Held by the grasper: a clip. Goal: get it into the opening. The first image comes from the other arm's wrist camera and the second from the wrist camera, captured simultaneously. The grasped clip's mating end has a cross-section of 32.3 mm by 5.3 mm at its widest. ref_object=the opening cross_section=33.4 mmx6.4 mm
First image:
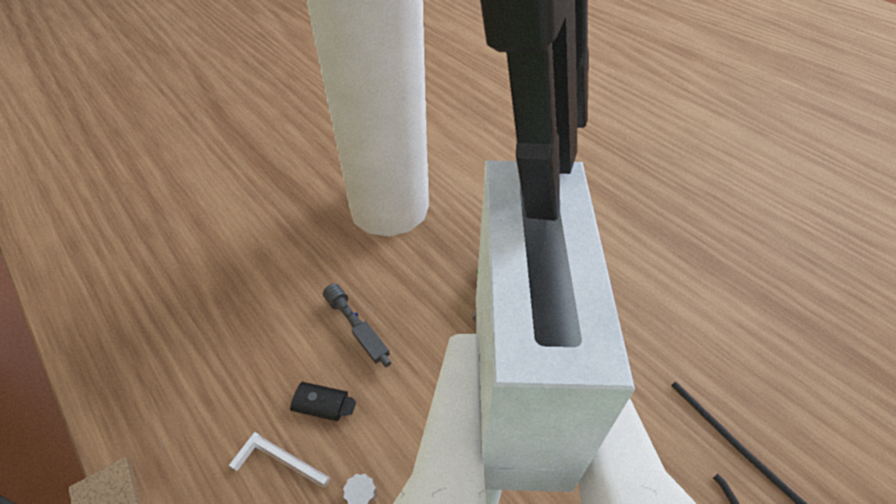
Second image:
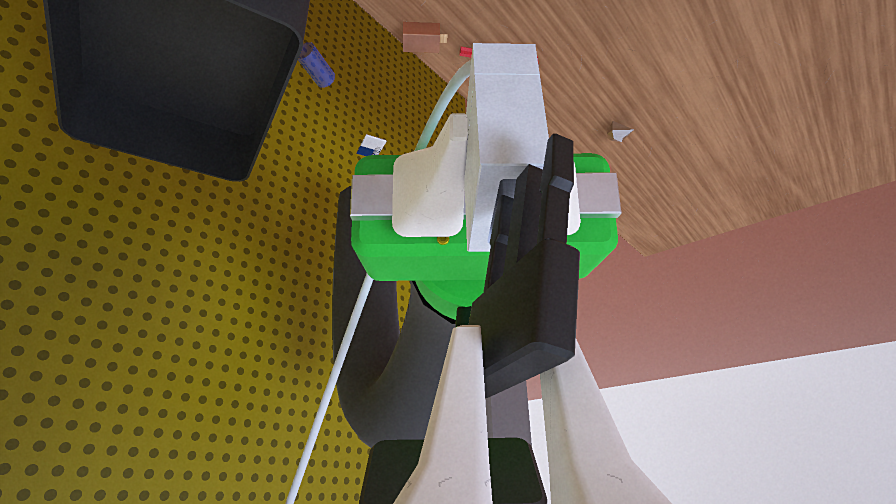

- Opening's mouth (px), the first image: x=546, y=251
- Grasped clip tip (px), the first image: x=559, y=163
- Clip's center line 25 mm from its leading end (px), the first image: x=552, y=23
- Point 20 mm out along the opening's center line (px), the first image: x=570, y=145
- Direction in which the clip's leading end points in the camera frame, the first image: [0.19, 0.68, 0.70]
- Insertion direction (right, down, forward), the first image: [0.00, 0.66, 0.75]
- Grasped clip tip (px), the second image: x=532, y=173
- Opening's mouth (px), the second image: x=504, y=214
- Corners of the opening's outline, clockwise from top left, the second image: x=500, y=178, x=525, y=178, x=507, y=243, x=486, y=243
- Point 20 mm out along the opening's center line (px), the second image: x=509, y=279
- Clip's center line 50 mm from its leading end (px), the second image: x=509, y=369
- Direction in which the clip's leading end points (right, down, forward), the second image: [0.18, -0.84, 0.51]
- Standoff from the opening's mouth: 0.9 mm
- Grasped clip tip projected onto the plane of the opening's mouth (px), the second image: x=531, y=170
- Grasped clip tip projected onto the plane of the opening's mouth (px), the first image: x=558, y=168
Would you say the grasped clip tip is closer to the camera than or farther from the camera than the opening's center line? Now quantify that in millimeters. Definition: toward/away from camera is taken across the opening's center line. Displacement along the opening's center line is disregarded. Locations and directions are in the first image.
Farther, 20.6 mm
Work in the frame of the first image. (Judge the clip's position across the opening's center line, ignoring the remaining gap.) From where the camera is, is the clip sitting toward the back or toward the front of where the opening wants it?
back
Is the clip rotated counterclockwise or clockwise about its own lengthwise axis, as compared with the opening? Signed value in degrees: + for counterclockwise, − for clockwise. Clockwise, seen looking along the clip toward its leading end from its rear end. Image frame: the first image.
-18
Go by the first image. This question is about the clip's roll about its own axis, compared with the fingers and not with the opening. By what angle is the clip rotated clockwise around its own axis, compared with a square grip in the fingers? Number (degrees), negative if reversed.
20
